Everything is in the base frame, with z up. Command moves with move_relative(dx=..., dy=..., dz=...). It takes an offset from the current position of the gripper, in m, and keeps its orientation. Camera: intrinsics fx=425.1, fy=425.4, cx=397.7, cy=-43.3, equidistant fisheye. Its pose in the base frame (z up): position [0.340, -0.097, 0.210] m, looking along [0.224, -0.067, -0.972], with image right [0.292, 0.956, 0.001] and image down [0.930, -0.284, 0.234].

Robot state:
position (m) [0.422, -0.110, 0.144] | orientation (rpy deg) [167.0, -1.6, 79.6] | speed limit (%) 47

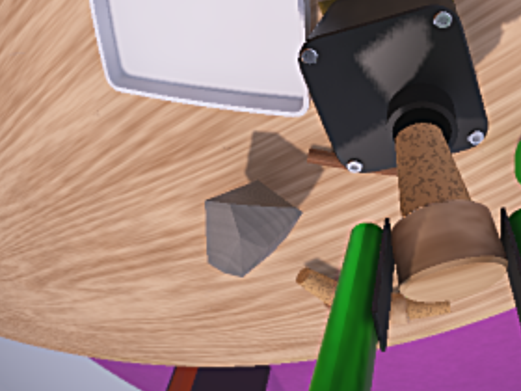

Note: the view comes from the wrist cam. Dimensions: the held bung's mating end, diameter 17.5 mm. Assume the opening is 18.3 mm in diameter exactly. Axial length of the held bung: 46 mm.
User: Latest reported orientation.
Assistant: [167.0, -1.6, 79.6]

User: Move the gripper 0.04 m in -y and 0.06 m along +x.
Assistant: move_relative(dx=0.060, dy=-0.040, dz=0.000)

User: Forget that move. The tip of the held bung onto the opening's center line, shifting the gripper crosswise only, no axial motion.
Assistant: move_relative(dx=0.003, dy=0.000, dz=0.000)
